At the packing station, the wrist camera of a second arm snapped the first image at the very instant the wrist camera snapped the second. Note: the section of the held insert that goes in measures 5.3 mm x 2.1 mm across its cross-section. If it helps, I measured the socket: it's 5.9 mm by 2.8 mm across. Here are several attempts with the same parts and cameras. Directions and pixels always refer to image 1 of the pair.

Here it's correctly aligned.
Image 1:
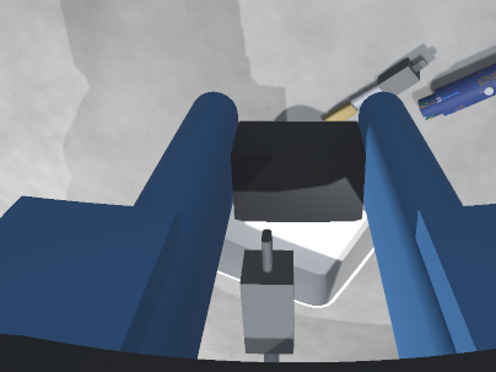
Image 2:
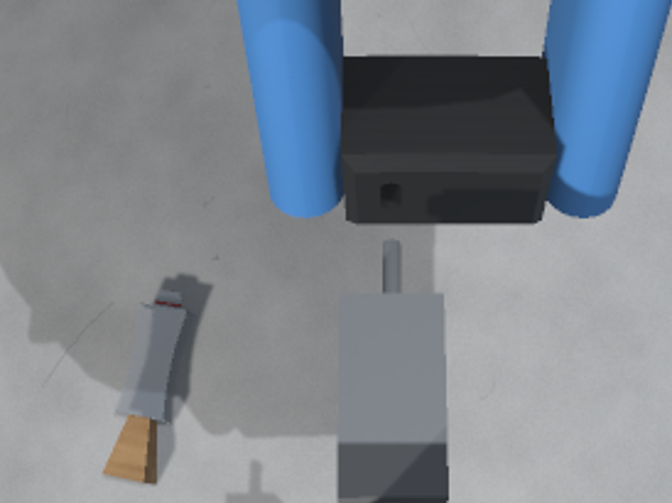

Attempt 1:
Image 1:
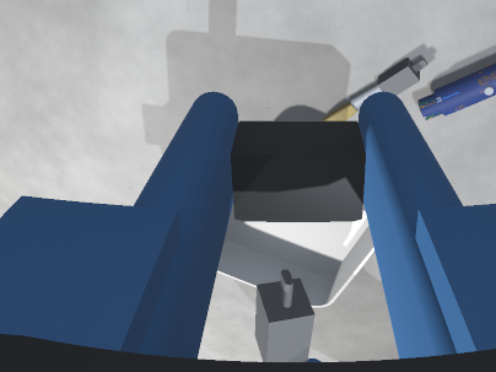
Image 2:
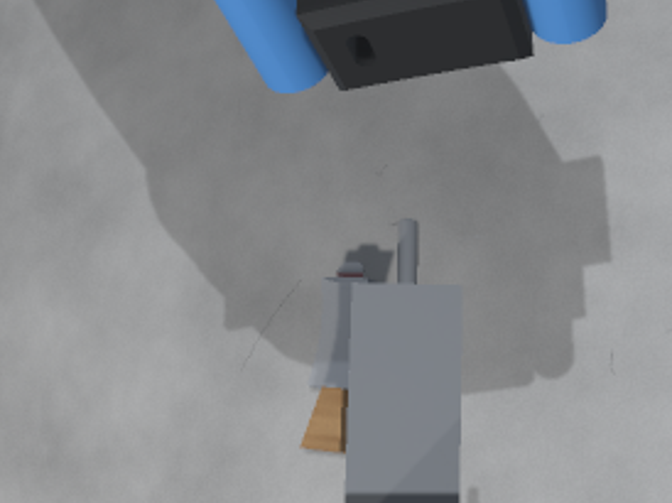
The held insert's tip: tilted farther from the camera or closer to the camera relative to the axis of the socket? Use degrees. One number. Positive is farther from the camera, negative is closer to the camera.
-8.6

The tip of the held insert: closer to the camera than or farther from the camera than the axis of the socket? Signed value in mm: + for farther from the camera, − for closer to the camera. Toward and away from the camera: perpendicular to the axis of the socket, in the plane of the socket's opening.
4.1

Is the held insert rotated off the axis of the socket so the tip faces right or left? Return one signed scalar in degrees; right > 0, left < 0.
3.7

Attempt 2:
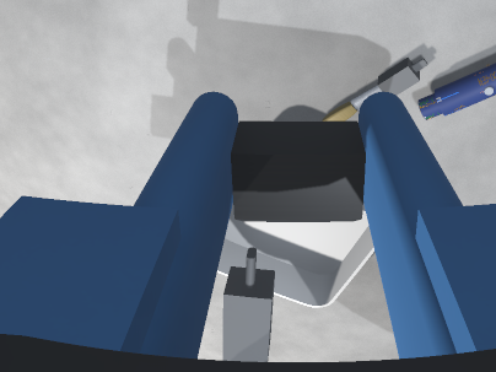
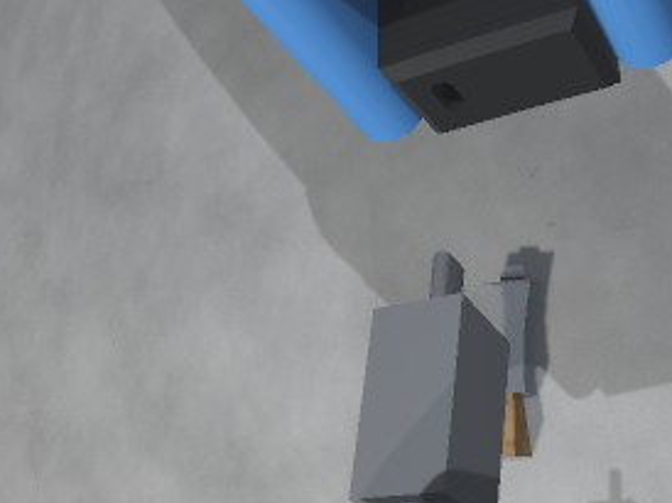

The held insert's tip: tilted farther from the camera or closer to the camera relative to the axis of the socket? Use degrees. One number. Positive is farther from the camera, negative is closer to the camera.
5.3

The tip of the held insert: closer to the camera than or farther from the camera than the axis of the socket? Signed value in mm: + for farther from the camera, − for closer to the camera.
7.9

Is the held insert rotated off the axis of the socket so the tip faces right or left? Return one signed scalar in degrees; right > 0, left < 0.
4.7

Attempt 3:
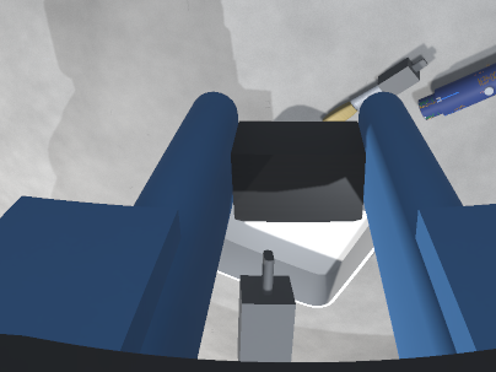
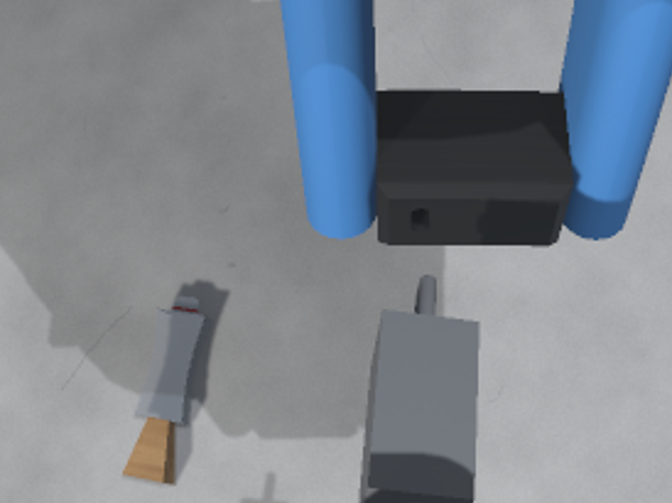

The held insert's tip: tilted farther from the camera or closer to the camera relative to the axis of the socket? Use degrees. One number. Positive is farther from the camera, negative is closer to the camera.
10.3

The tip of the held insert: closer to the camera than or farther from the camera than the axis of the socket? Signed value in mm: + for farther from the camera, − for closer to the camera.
-2.3

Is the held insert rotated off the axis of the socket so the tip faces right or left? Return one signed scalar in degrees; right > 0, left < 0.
4.6

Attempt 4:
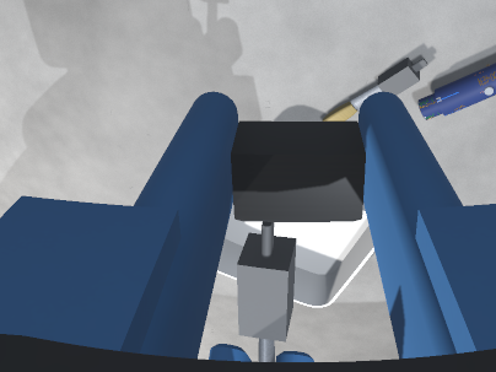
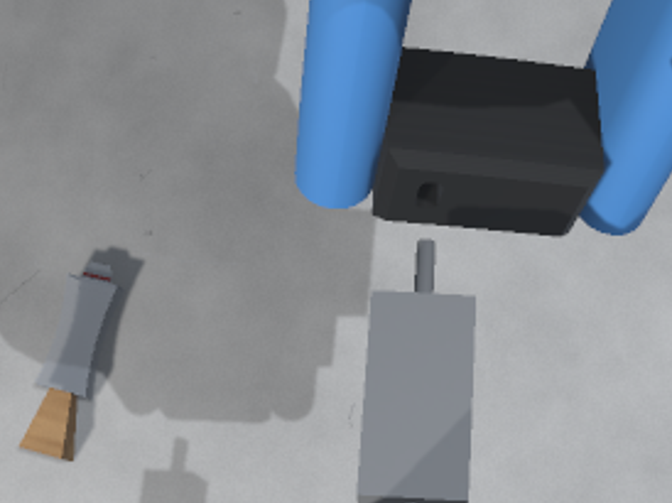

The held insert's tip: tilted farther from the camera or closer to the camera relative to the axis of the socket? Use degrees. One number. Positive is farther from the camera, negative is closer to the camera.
-0.3

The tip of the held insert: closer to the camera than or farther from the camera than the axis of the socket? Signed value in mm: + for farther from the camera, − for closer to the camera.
3.1

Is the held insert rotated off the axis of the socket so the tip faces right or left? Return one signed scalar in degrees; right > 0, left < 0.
2.1
